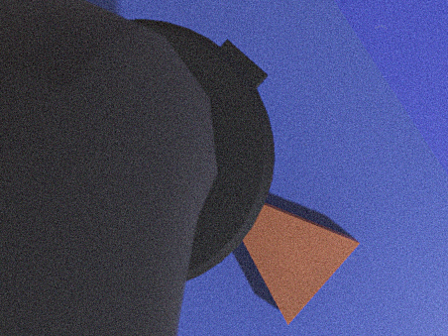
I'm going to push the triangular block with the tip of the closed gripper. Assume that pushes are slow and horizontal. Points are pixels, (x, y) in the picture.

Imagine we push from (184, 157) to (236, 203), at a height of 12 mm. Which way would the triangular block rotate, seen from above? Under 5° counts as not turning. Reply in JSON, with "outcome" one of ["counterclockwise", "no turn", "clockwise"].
{"outcome": "no turn"}
